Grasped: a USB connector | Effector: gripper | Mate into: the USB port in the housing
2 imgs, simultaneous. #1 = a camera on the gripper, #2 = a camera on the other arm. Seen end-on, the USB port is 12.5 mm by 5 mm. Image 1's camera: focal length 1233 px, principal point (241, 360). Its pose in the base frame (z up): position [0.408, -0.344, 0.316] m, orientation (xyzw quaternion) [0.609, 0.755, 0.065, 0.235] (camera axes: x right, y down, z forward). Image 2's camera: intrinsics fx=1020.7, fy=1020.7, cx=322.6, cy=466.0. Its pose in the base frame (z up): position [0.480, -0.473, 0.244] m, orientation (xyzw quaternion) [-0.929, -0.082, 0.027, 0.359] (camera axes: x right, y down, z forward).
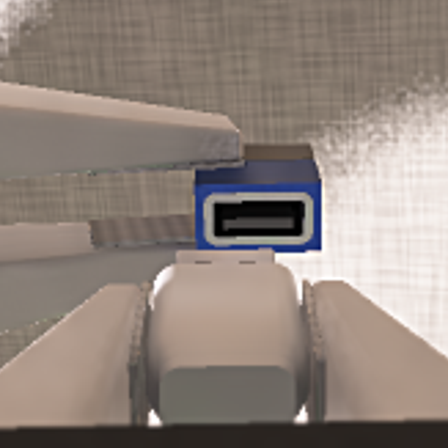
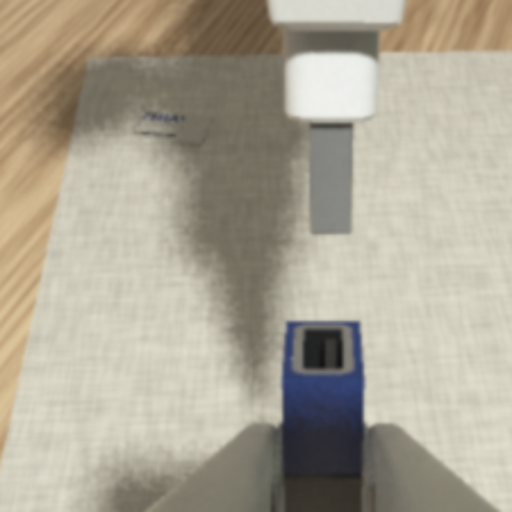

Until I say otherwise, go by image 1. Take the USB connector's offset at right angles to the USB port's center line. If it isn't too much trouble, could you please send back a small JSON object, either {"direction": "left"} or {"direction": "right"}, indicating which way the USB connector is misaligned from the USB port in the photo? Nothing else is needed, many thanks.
{"direction": "left"}
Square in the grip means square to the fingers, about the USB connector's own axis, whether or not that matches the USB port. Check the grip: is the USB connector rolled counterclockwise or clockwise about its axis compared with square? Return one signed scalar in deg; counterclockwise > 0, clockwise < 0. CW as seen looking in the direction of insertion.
0
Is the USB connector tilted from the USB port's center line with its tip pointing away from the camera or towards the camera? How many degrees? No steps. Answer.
0 deg
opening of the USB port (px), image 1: (258, 218)
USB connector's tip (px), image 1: (225, 266)
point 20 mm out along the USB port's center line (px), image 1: (263, 265)
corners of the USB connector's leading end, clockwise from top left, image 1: (176, 250), (274, 248), (274, 283), (177, 284)
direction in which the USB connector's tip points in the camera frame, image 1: [-0.02, -0.39, 0.92]
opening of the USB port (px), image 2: (323, 348)
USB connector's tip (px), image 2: (330, 218)
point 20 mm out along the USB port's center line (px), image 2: (323, 187)
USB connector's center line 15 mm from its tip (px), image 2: (331, 76)
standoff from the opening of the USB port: 17.9 mm
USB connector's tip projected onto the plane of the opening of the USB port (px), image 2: (329, 363)
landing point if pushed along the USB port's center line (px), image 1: (224, 225)
